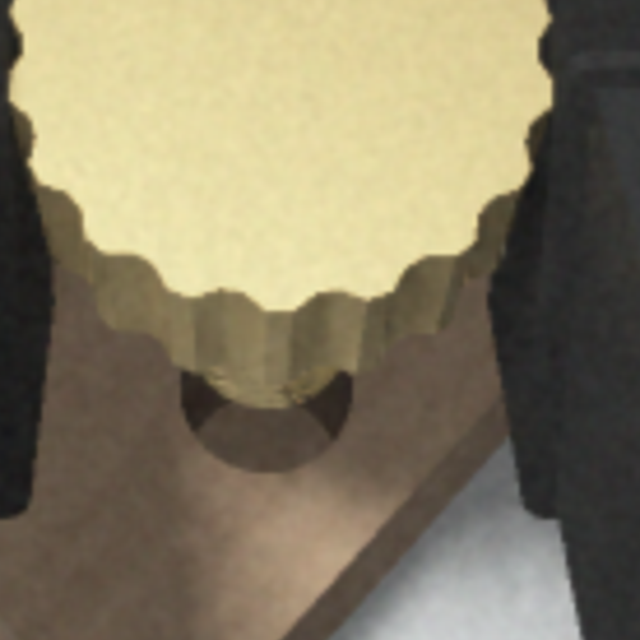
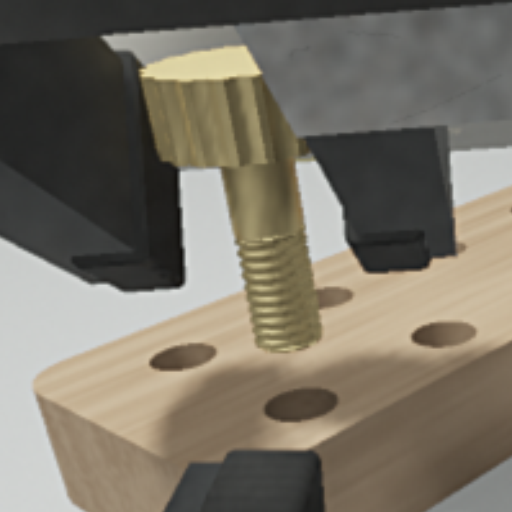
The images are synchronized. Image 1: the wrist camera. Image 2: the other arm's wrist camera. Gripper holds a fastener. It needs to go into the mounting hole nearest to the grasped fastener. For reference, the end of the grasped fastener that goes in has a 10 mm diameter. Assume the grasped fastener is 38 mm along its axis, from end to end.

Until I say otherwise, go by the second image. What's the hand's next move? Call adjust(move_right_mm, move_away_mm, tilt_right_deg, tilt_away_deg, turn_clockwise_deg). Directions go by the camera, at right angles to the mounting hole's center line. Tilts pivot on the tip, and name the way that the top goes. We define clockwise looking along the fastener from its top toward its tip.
adjust(0.0, -0.2, 0, 0, 0)
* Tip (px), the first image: (268, 331)
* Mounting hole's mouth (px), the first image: (266, 387)
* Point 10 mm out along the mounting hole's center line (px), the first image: (268, 335)
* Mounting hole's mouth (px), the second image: (301, 404)
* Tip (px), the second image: (289, 339)
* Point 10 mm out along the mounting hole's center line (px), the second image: (289, 341)
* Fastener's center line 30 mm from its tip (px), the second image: (249, 122)
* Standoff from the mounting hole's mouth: 10.2 mm
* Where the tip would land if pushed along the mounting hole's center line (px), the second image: (301, 403)
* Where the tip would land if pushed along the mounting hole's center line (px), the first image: (265, 384)
